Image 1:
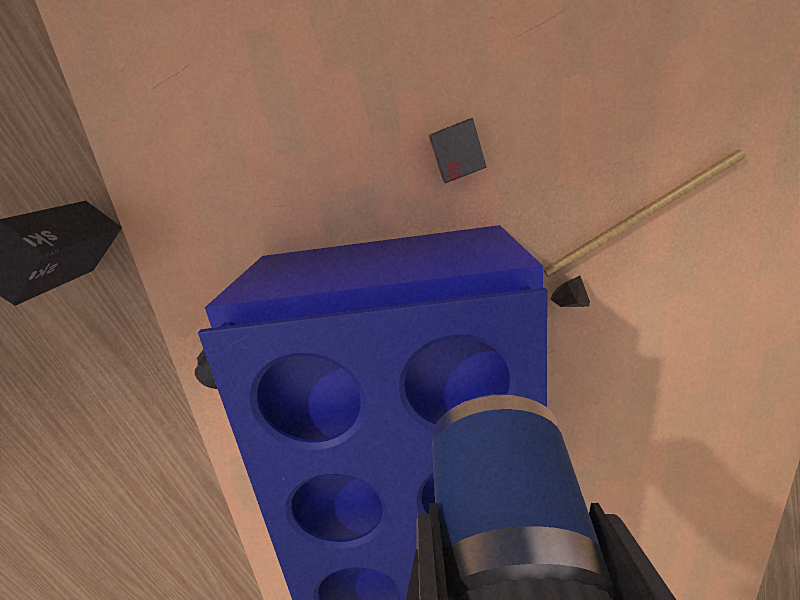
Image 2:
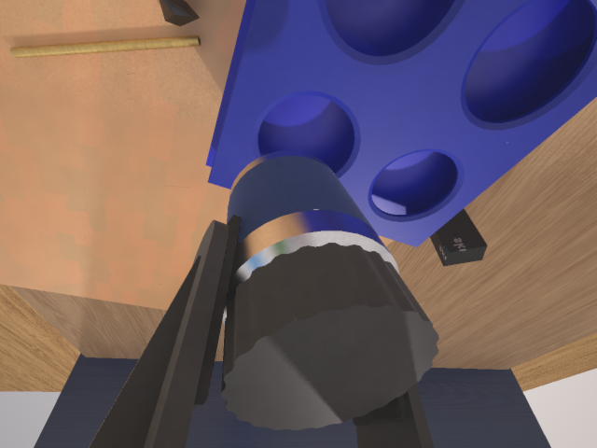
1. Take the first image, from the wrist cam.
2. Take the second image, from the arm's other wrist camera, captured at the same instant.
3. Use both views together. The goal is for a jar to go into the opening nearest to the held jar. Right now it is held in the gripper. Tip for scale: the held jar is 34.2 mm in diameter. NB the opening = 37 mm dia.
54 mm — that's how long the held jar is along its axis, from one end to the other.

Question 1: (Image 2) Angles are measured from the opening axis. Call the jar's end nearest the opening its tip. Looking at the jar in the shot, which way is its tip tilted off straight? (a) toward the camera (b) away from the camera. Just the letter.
b
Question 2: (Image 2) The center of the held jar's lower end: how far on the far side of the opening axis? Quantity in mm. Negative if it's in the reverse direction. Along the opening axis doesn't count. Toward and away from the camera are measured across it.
1.4
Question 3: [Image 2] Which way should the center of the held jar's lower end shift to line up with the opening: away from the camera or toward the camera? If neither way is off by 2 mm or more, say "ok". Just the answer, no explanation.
ok
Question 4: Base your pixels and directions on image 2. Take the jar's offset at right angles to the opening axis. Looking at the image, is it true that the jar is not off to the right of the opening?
Yes
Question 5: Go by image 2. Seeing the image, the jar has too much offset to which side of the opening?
The left
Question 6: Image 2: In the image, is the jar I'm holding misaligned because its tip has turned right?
No
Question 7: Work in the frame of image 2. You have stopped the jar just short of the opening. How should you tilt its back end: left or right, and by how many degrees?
Left, 9°
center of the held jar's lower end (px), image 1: [493, 430]
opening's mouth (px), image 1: [457, 387]
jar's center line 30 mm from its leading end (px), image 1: [514, 544]
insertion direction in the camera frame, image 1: [0.00, -0.39, 0.92]
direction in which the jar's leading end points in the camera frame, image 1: [0.01, -0.62, 0.79]
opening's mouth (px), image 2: [306, 146]
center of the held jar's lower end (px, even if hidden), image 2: [285, 202]
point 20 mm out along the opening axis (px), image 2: [309, 179]
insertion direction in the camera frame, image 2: [-0.03, -0.73, 0.69]
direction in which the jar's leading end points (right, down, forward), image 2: [-0.18, -0.55, 0.82]
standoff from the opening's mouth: 29.5 mm
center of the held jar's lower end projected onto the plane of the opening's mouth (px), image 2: [286, 150]
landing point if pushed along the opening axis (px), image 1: [475, 373]
